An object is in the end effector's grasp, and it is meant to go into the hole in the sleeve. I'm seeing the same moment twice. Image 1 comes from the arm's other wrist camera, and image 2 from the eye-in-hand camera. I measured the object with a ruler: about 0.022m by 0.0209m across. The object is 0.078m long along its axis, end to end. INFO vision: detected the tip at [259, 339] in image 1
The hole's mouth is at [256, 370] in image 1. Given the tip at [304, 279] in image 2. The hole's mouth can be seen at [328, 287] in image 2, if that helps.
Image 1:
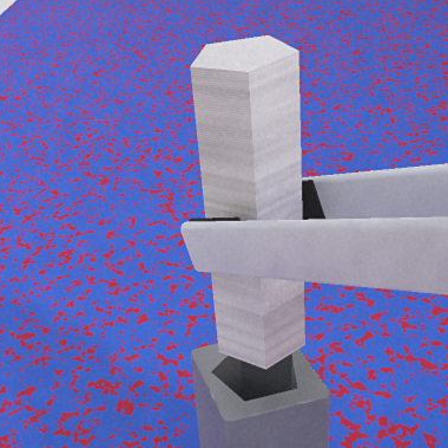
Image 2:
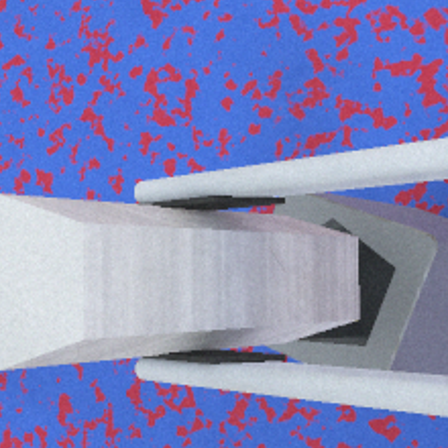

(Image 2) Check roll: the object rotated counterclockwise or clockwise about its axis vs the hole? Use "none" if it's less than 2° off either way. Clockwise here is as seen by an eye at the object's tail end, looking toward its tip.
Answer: Counterclockwise
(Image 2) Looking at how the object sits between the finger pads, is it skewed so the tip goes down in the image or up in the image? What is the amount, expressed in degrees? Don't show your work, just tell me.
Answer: 0°
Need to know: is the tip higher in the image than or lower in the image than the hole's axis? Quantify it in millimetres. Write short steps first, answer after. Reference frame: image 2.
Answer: Tip at [304, 279], hole at [328, 287]
Gap along the axis ≈ 10.4 mm
Pushed straight in, it lands at [330, 280]
Its miss has a component of 7.0 px up in the image
Scale that way ≈ 5.68 px/mm
Offset = 7.0 / 5.68 = 1.2 mm
So: Higher, 1.2 mm
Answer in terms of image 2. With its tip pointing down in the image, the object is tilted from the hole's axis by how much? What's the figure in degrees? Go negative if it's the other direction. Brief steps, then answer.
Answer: Tip at [304, 279]
50 mm back along its center line: [144, 280]
If it were straight, that would be at [144, 272]
The difference has a component of 8.7 px down in the image
At about 7.2 px/mm, that's 8.7 / 7.2 = 1.2 mm
Its tail end leans asin(1.2 / 50) = 1° that way, so its tip points up in the image
So: -1
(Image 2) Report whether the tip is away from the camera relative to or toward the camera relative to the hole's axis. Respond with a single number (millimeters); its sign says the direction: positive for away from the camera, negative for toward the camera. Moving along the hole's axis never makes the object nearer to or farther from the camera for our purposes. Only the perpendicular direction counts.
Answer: -0.3
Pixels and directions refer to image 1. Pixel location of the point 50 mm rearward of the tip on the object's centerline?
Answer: [249, 170]
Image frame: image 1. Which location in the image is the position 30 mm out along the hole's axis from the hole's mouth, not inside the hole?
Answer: [252, 279]
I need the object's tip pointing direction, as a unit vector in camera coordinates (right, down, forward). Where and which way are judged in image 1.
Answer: [0.18, 0.84, 0.51]
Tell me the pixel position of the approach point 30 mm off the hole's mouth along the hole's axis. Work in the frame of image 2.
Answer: [246, 284]
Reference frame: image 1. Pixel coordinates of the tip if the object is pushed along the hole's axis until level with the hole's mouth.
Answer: [261, 369]
